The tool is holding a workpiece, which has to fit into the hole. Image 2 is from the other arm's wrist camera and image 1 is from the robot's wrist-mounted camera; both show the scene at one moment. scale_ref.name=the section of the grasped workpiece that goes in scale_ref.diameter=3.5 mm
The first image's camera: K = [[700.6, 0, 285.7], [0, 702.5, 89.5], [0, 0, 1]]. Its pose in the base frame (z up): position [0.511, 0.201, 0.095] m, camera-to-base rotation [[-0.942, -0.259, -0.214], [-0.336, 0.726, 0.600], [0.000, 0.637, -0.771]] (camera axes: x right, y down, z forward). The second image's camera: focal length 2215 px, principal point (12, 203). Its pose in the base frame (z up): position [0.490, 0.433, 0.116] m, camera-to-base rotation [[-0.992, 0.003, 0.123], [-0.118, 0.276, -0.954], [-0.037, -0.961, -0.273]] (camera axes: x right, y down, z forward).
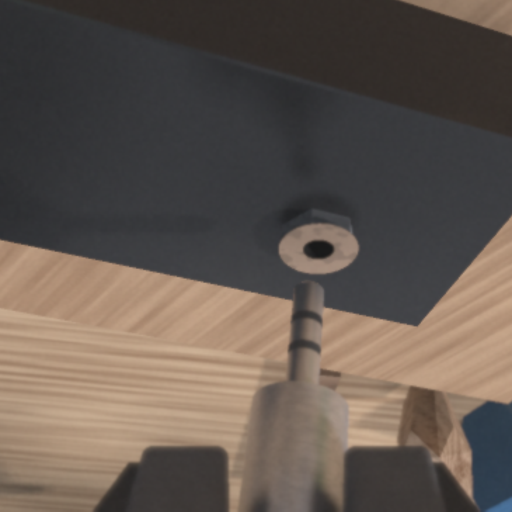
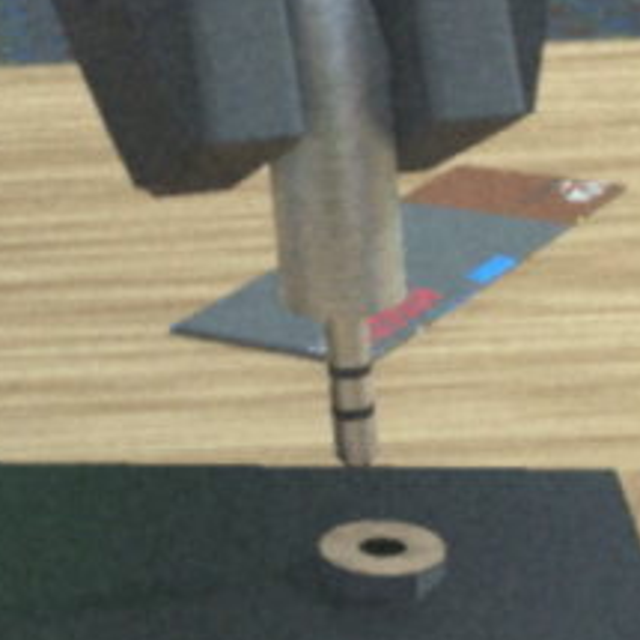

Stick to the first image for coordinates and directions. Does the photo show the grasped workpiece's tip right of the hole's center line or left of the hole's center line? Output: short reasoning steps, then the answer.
Tip at (309, 287), hole at (318, 249)
Gap along the axis ≈ 6.9 mm
Pushed straight in, it lands at (307, 239)
Its miss has a component of 10.3 px left
Scale that way ≈ 8.04 px/mm
Offset = 10.3 / 8.04 = 1.3 mm
=> left

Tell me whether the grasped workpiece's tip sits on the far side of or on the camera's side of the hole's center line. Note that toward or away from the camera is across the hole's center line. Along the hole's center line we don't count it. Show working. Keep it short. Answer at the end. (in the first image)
The first image: tip at (309, 287), hole at (318, 249)
The second image: tip at (357, 460), hole at (382, 547)
Let g be the gap along the axis, d the offset away from the first image's camera, and s the offset to the right in the first image
s ≈ -1.3 mm
In the first image it looks 4.2 mm out along the axis: 0.79 g + 0.61 d + 0.01 s = 4.2
In the second image it looks 6.8 mm out along the axis: 0.91 g - 0.38 d + 0.18 s = 6.8
Solving: g = 6.9 mm, d = -2.0 mm
=> camera's side
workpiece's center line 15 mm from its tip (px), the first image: (299, 415)
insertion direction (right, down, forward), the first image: [0.00, -0.64, 0.77]
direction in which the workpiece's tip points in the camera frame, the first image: [0.09, -0.64, 0.77]
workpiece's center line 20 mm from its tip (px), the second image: (337, 224)
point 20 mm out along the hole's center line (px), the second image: (384, 311)
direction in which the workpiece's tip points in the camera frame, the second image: [0.12, 0.95, 0.29]
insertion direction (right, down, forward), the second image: [0.04, 0.96, 0.27]
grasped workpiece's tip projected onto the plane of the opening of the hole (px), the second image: (356, 539)
